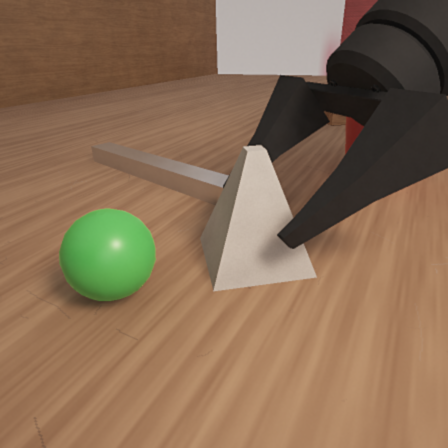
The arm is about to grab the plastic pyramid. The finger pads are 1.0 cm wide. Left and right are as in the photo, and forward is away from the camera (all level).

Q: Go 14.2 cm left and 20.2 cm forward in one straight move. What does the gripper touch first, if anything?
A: The plastic pyramid
